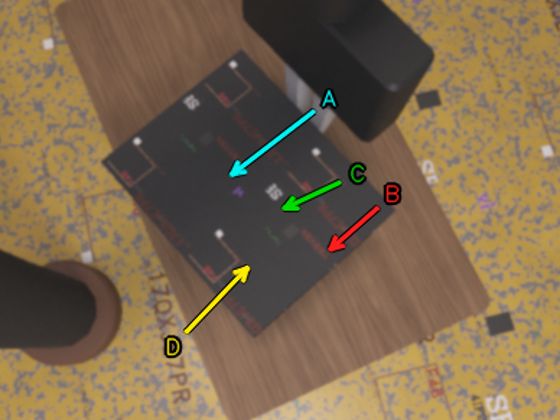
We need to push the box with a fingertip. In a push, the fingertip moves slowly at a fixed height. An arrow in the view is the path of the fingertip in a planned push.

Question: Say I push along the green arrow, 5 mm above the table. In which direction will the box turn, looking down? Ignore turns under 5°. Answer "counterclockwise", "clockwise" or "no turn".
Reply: no turn

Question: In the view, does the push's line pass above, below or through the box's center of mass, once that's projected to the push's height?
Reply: Through it

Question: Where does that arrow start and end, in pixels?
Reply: From [339, 182] to [285, 208]
